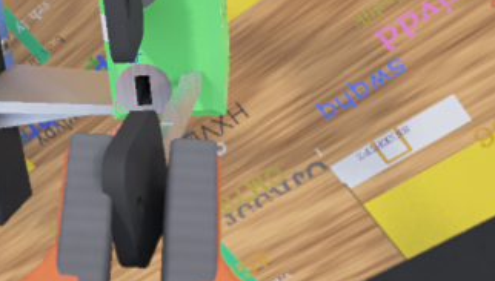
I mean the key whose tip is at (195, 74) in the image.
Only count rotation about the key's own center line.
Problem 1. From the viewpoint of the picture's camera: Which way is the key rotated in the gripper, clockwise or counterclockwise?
counterclockwise

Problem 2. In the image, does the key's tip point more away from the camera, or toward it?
away

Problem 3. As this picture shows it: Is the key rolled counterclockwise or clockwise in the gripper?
counterclockwise
